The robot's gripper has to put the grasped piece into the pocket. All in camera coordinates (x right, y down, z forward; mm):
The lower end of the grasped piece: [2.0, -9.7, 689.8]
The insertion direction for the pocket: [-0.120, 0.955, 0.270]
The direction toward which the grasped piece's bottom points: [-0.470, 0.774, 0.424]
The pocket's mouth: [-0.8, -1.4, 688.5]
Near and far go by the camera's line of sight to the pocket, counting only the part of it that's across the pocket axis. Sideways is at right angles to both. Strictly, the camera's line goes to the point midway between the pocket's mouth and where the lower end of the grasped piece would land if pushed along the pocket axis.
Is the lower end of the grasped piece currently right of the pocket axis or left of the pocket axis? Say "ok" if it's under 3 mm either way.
ok
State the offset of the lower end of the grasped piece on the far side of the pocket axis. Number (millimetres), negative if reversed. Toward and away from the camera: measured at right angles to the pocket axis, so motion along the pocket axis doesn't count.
3.5
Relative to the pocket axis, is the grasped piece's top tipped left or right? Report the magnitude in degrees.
Right, 22 degrees
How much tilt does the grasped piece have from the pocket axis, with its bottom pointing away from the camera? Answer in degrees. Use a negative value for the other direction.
12
